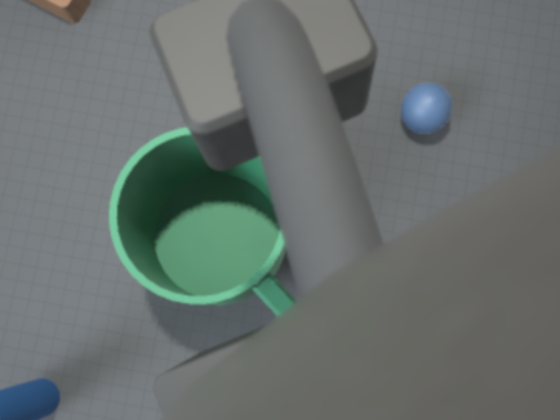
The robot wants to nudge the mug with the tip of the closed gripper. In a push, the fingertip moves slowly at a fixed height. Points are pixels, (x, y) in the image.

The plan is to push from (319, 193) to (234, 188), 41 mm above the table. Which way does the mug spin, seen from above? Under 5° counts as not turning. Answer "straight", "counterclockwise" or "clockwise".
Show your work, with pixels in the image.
In the image, it goes mostly left.
The center of mass is at (218, 236).
The push's line passes above the center of mass.
Pushing left, above the center of mass, turns it counterclockwise.
Answer: counterclockwise
